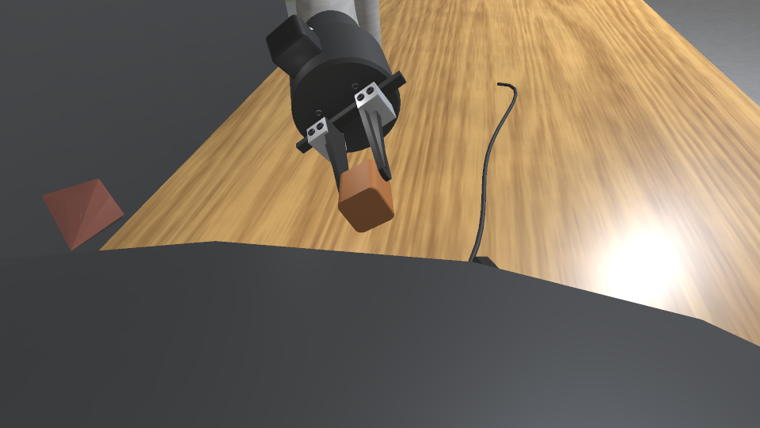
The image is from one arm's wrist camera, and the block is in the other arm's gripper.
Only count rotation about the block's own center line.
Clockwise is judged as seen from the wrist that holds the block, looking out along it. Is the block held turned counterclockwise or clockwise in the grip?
counterclockwise

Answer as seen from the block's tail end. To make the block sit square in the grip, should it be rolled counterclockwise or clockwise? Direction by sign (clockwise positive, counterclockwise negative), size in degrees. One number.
4.7
